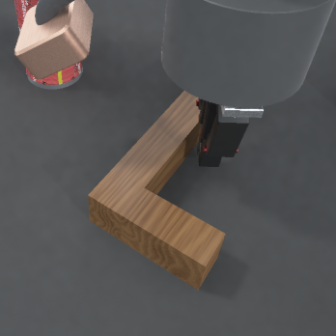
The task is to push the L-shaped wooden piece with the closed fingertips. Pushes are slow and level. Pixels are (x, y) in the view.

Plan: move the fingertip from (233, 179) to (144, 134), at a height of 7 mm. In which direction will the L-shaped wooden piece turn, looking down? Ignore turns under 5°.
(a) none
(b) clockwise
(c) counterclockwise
c
